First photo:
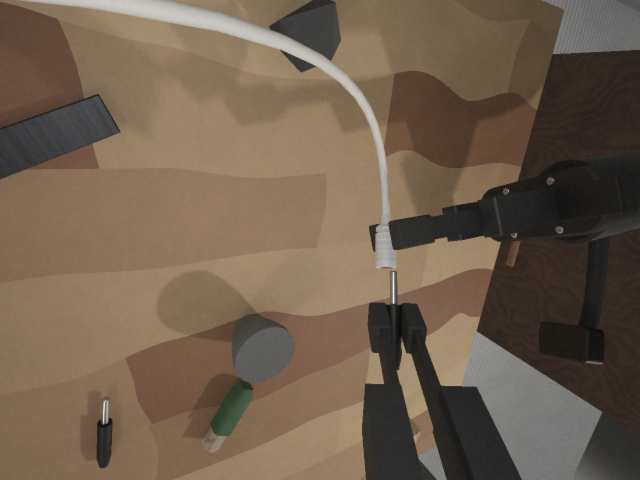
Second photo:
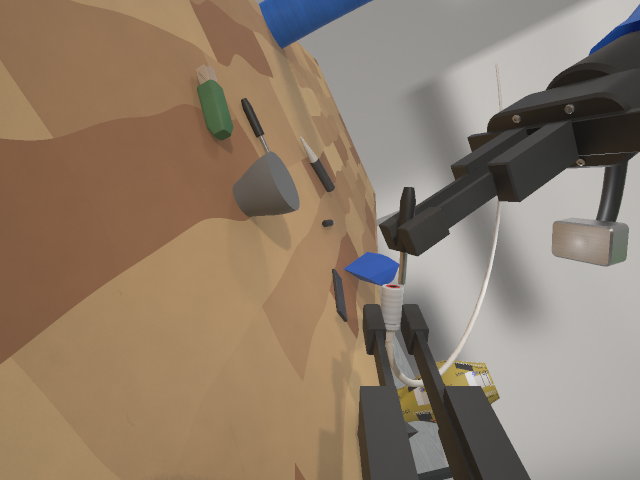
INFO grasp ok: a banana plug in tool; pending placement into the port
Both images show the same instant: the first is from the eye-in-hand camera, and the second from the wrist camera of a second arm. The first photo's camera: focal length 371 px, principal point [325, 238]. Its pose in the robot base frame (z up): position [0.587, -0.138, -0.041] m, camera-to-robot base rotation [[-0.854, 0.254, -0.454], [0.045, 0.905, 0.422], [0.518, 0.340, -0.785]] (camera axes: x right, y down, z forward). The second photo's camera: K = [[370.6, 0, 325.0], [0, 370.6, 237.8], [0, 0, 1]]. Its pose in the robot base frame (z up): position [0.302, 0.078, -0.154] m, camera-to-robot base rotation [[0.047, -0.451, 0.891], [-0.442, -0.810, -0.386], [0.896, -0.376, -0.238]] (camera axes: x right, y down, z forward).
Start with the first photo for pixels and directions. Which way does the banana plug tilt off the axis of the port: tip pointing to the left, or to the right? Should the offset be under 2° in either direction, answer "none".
none

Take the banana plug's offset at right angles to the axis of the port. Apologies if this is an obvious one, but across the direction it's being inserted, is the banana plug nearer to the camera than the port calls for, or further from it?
nearer

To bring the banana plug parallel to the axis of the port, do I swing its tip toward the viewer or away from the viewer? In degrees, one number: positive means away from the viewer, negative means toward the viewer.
0

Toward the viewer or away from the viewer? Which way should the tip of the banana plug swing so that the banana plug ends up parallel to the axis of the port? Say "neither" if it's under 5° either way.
neither
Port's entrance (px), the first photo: [386, 267]
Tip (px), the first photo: [393, 271]
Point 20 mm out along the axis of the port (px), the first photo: [386, 304]
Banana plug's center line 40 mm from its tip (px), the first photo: [393, 347]
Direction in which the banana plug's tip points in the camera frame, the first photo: [0.02, -0.99, 0.16]
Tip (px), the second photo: [401, 284]
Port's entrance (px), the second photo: [392, 286]
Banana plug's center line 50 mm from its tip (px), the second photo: [408, 189]
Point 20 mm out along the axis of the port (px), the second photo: [395, 249]
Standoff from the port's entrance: 2 mm
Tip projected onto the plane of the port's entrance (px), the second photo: [401, 287]
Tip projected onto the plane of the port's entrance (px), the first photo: [393, 267]
